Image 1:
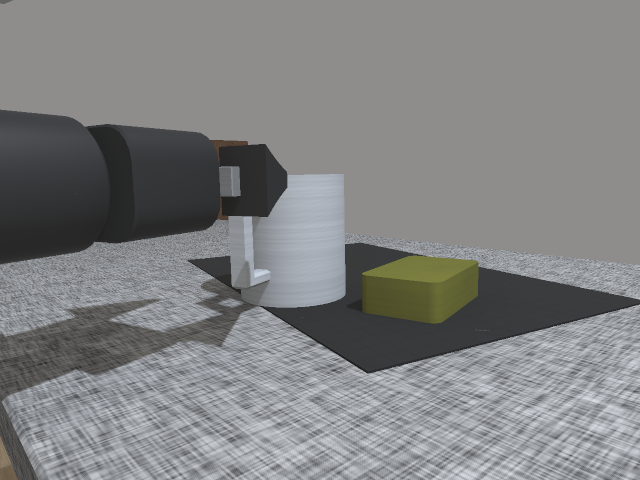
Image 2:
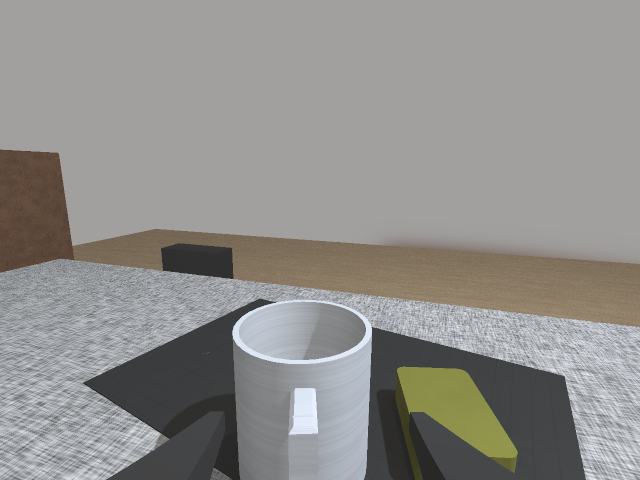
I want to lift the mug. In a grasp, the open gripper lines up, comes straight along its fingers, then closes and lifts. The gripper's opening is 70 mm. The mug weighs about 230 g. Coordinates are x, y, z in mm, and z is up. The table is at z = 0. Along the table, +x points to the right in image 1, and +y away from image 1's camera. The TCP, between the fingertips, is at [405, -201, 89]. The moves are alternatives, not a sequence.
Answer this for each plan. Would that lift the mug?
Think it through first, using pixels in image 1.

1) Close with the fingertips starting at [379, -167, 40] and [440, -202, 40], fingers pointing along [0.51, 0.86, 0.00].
Open fingertips: [210, 252] and [292, 259]
Their height above the table: 40 mm
Way in: clear.
The fingers overlap it by 10 mm from their tips.
Width at the pads: 12 mm
Once gripped, the pads press on it head-on.
Weight: about 230 g
Center of mass: [288, 245]
The pads can hold that.
Answer: Yes

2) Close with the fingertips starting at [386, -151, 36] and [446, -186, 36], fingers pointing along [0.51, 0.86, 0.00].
Open fingertips: [223, 253] and [303, 259]
Their height above the table: 36 mm
Way in: clear.
The fingers overlap it by 28 mm from their tips.
Width at the pads: 11 mm
Once gripped, the pads press on it head-on.
Weight: about 230 g
Center of mass: [288, 245]
The pads can hold that.
Answer: Yes
